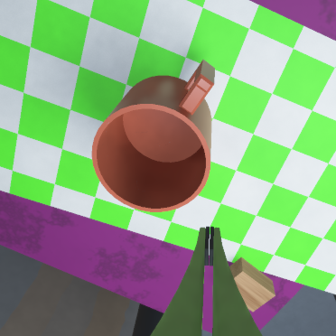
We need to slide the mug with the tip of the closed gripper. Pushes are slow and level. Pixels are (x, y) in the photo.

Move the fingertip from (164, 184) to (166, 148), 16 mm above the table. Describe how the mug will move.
It slides along with almost no turn.
